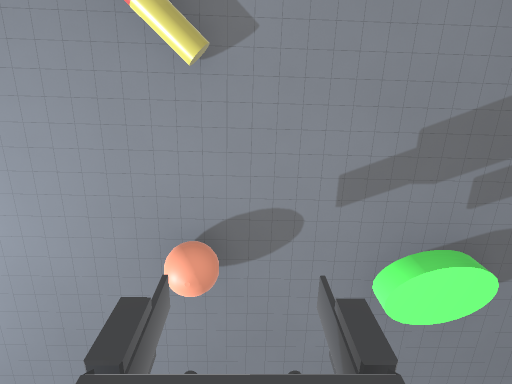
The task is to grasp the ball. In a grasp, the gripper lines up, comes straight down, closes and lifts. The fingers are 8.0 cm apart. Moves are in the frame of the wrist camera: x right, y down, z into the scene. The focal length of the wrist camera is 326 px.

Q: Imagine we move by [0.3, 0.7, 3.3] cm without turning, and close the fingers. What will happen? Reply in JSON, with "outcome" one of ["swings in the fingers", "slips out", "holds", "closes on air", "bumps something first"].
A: {"outcome": "bumps something first"}

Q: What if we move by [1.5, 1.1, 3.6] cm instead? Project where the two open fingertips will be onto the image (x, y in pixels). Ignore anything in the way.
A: [207, 290] and [330, 291]

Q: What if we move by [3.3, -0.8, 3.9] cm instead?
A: [236, 260] and [357, 261]

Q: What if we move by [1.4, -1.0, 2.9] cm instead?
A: [203, 260] and [330, 261]

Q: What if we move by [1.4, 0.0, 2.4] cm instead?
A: [203, 278] and [333, 279]
